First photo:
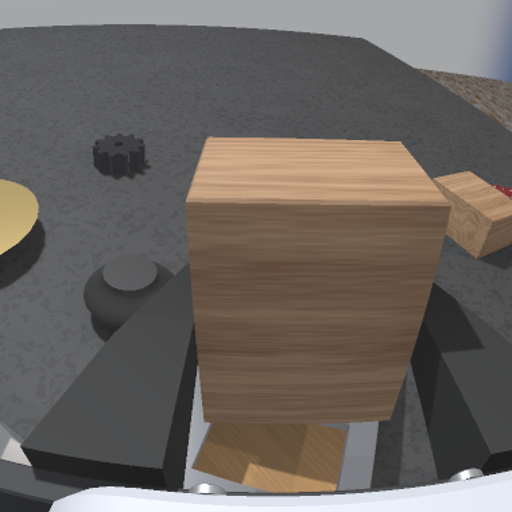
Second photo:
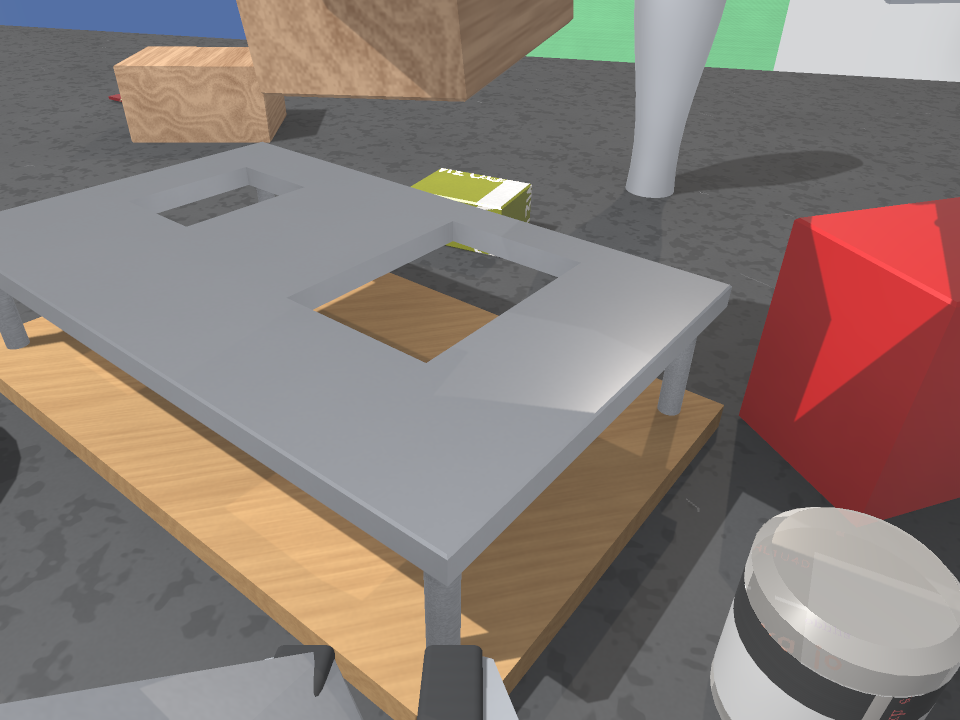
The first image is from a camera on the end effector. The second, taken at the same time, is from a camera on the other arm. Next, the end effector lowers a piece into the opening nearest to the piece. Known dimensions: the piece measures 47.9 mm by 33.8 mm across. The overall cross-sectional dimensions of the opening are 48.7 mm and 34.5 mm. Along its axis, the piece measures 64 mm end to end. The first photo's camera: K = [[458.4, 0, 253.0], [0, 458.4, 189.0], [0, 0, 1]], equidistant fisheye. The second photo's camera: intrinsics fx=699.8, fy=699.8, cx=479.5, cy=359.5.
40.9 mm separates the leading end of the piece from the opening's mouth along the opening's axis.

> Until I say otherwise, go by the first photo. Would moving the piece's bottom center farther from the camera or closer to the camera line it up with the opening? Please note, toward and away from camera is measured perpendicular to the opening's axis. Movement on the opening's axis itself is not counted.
Closer

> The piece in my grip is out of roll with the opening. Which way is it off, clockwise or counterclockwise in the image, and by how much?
Counterclockwise, by 14°.

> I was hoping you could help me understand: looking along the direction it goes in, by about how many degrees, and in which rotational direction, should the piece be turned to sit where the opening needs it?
14° clockwise

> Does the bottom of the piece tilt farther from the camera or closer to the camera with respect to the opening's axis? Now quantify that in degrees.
3 degrees closer

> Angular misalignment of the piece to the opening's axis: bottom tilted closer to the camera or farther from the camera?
Closer

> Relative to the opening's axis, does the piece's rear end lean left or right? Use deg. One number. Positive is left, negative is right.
6

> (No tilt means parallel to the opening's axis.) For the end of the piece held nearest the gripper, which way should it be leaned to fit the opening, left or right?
right
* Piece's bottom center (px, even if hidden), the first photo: [295, 377]
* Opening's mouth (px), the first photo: [275, 447]
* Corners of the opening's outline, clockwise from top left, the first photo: [223, 391], [350, 424], [334, 506], [191, 468]
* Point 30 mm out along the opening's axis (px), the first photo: [288, 402]
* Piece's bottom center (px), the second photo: [432, 55]
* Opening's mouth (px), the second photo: [441, 279]
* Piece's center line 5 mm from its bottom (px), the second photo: [428, 22]
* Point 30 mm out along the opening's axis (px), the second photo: [440, 123]
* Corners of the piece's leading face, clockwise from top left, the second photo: [267, 95], [411, 24], [569, 22], [464, 101]
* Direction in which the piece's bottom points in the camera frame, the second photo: [0.09, 0.80, 0.59]
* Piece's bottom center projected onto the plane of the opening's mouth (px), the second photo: [435, 277]
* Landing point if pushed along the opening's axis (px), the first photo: [275, 444]
